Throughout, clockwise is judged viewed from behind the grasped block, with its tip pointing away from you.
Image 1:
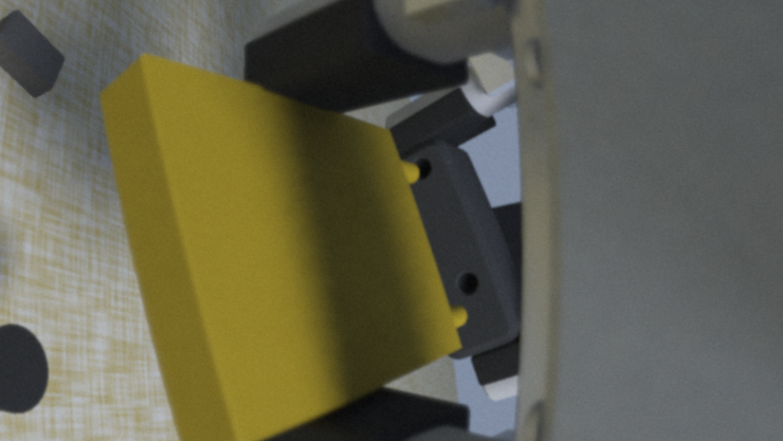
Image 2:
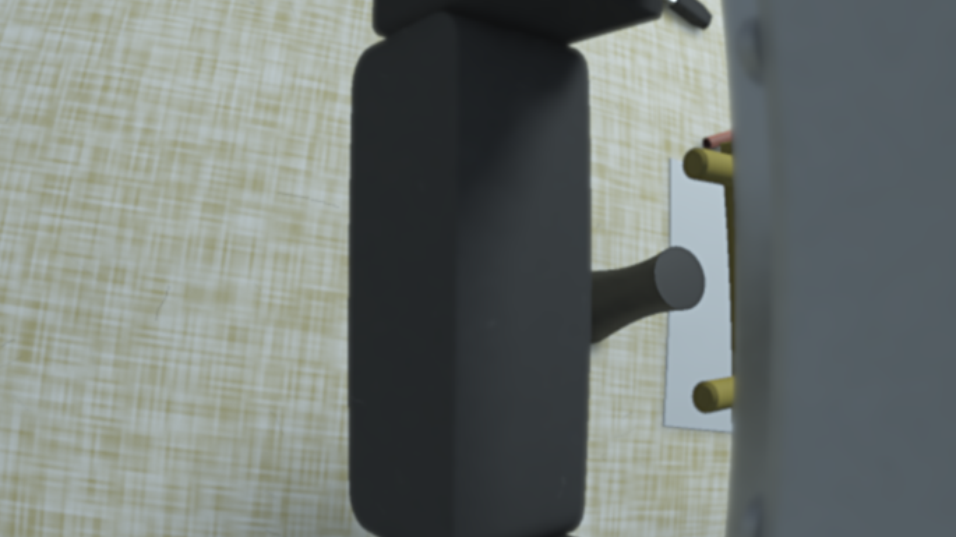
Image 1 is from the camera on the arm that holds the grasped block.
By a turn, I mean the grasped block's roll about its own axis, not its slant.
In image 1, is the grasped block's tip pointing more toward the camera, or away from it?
away
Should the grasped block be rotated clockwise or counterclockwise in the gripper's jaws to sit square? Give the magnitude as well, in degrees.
19 degrees clockwise
